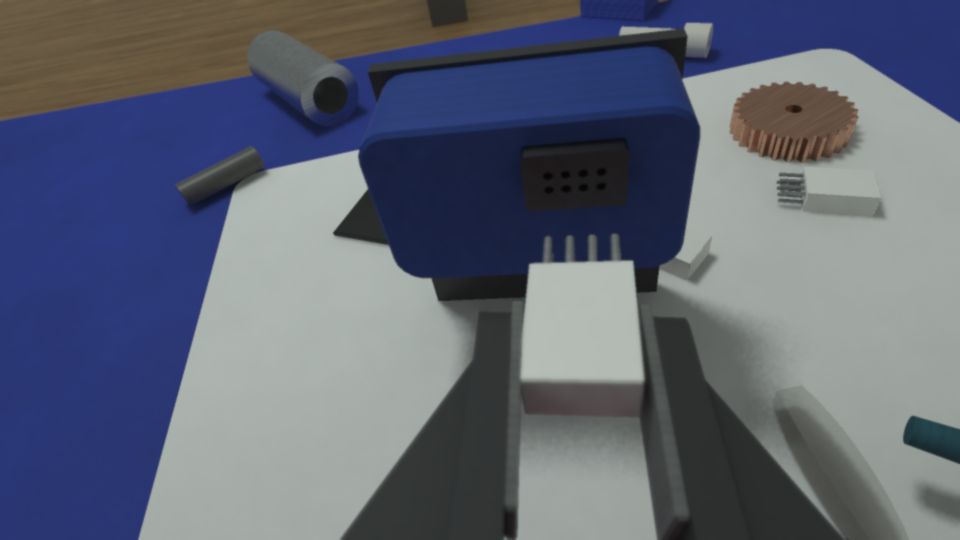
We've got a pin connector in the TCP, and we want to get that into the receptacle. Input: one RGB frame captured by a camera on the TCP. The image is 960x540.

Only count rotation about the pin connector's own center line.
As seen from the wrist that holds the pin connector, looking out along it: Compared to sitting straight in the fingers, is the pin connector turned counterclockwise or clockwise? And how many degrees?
7° counterclockwise
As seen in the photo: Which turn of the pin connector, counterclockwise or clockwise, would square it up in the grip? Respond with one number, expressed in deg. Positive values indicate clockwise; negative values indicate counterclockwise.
7
